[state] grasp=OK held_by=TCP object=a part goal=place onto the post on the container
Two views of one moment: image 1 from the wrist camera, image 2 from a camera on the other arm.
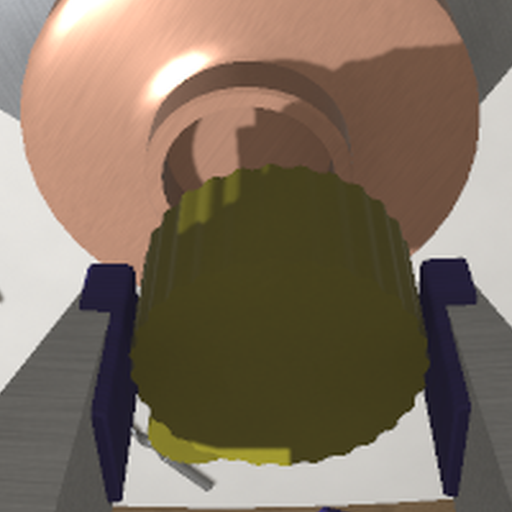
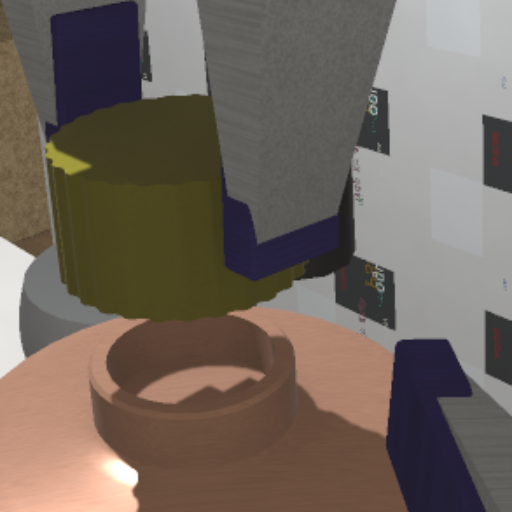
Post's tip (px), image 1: (248, 181)
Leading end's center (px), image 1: (277, 274)
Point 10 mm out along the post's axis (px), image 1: (247, 217)
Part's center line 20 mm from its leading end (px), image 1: (279, 370)
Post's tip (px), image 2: (190, 354)
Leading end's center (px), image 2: (183, 258)
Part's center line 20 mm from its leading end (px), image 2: (173, 139)
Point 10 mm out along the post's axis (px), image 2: (185, 300)
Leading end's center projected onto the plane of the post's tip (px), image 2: (193, 371)
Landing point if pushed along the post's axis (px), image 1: (276, 195)
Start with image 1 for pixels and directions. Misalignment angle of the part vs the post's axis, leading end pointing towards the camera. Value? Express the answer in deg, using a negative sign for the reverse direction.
0
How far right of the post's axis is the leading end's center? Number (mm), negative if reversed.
4.6
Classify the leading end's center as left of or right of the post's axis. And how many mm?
Right, 4.6 mm
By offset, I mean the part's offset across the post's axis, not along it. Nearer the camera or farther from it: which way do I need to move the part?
Nearer the camera.
